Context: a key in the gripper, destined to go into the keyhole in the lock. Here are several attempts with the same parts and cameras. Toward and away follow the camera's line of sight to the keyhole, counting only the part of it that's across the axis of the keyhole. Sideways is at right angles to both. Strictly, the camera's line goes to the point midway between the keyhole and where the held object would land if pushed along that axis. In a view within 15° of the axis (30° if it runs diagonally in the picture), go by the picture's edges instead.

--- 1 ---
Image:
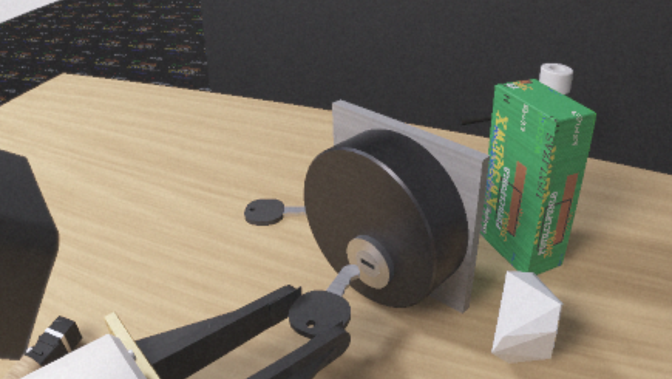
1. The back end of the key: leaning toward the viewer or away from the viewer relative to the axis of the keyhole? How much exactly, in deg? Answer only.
10 degrees toward
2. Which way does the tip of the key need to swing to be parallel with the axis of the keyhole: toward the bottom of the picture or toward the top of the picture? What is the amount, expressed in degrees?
14 degrees down
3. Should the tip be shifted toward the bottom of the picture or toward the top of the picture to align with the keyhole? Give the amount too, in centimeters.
0.21 cm down
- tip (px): (355, 266)
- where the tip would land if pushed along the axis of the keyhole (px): (362, 262)
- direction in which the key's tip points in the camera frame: [0.41, -0.51, 0.76]

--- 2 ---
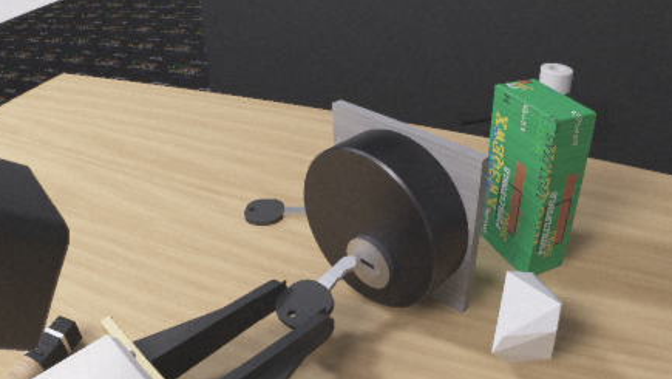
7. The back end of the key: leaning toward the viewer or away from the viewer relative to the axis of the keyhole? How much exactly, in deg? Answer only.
10 degrees away
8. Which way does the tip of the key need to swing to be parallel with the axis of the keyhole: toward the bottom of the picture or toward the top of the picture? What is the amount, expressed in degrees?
7 degrees down
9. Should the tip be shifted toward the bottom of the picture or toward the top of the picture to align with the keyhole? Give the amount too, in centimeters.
0.55 cm down
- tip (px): (354, 258)
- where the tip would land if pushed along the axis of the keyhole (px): (355, 257)
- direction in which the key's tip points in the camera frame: [0.65, -0.57, 0.51]

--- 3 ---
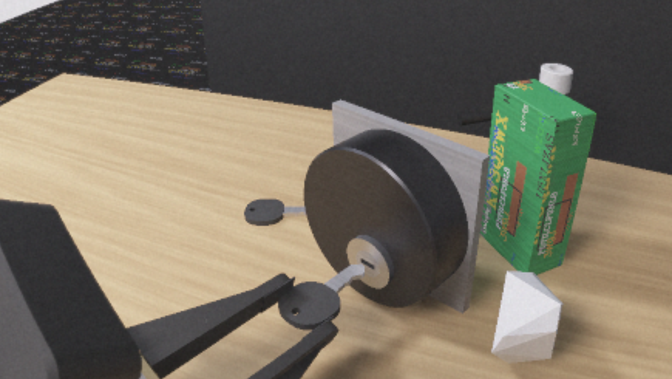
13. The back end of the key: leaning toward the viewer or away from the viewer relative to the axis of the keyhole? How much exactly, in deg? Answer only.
0 degrees
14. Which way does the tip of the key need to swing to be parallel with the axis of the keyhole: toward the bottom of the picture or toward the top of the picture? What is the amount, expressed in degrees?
0 degrees
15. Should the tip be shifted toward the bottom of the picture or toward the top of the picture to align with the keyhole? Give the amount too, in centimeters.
0.00 cm
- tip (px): (362, 267)
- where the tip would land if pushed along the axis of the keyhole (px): (367, 263)
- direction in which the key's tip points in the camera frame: [0.65, -0.40, 0.64]

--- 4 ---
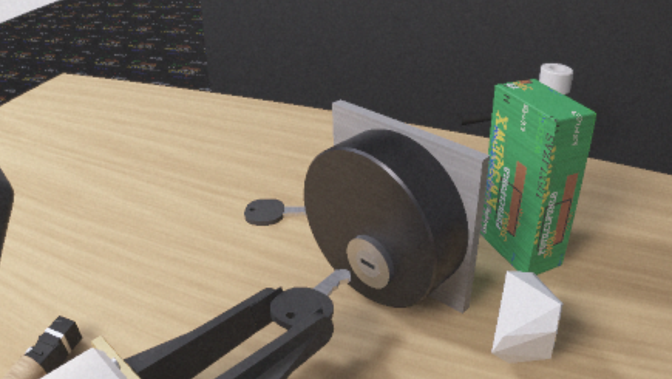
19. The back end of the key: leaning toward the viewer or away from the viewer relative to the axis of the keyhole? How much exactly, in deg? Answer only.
11 degrees toward
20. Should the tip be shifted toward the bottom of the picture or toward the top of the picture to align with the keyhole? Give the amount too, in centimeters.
0.22 cm down
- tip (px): (347, 272)
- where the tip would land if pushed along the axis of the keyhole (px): (360, 262)
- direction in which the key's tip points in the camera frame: [0.51, -0.36, 0.78]

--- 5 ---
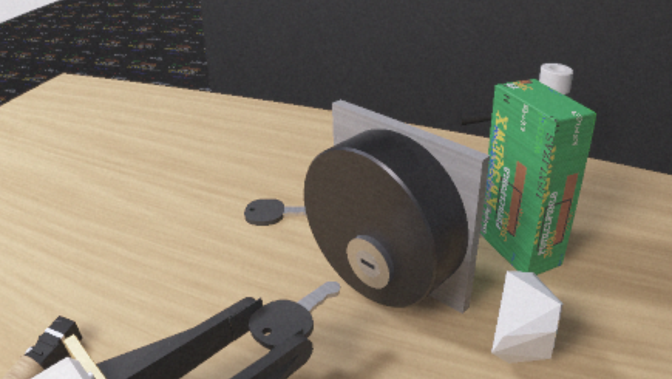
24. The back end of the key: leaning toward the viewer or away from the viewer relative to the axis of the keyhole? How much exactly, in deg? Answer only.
0 degrees
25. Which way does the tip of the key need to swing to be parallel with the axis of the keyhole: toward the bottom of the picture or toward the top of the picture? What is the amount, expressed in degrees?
0 degrees
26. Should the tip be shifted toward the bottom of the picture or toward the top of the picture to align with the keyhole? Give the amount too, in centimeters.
0.00 cm
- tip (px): (338, 284)
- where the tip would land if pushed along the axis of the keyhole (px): (367, 263)
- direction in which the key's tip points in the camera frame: [0.65, -0.40, 0.64]

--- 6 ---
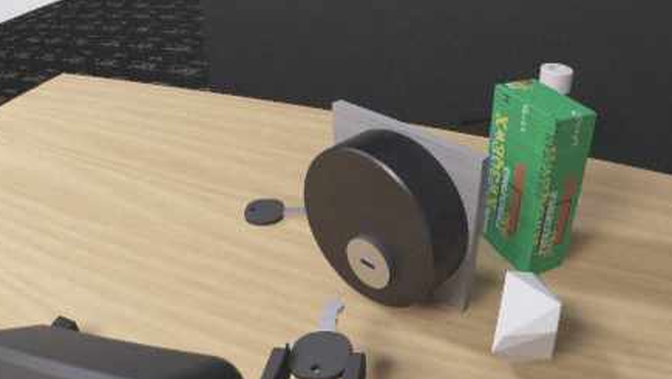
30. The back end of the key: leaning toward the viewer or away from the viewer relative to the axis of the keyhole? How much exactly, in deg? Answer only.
22 degrees toward
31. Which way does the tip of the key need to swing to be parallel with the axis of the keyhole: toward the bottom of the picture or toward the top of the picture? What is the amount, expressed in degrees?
25 degrees down
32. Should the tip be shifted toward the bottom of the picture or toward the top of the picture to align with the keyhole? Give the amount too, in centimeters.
0.51 cm up
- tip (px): (336, 299)
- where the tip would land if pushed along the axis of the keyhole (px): (372, 273)
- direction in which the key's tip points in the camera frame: [0.13, -0.53, 0.84]

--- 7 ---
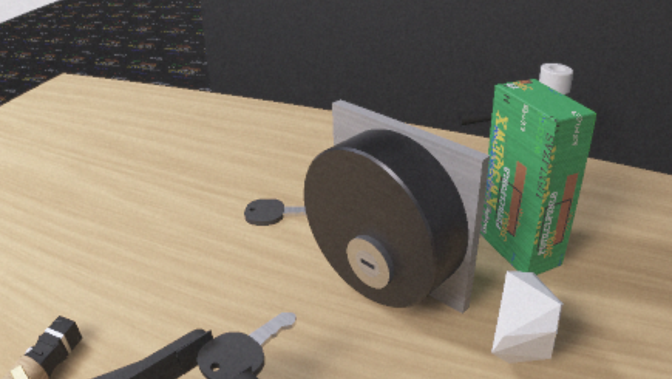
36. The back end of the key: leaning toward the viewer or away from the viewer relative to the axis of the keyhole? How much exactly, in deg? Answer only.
0 degrees
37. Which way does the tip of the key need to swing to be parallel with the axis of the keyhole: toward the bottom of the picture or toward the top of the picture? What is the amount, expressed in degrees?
0 degrees
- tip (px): (294, 315)
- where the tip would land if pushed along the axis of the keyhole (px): (368, 263)
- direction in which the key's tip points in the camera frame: [0.65, -0.40, 0.64]
